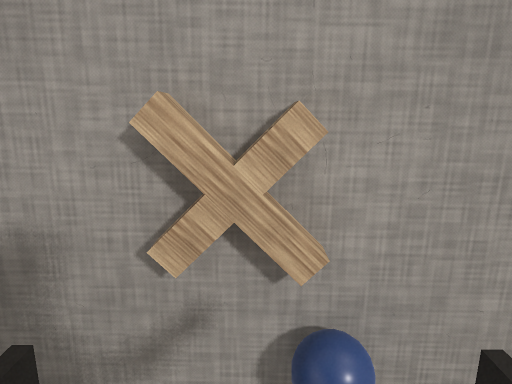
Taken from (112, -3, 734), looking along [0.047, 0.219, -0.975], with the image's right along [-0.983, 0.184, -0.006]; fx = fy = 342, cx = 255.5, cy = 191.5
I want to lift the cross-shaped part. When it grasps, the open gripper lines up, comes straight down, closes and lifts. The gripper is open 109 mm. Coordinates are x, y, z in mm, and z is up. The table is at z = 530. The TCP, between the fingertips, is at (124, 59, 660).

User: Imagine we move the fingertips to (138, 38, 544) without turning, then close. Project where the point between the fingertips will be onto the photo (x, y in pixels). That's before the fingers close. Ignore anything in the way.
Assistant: (227, 193)

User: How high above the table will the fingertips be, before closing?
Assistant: 14 mm

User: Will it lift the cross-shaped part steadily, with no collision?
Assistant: Yes.
